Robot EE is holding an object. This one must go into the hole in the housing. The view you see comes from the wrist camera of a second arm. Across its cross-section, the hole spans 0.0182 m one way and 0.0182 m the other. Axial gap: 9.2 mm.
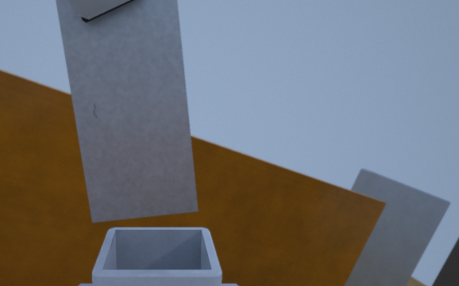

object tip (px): [147, 200]
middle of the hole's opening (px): [157, 247]
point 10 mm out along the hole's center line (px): [157, 196]
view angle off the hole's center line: 66 degrees
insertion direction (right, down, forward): [0.00, 0.98, 0.22]
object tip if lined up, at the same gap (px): [157, 200]
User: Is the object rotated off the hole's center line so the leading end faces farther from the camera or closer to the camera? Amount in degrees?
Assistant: 0 degrees
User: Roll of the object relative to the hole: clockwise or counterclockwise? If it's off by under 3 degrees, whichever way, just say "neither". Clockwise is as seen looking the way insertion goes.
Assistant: neither
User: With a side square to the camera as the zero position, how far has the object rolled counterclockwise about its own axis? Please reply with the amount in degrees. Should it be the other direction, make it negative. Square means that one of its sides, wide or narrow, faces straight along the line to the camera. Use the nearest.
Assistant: -5
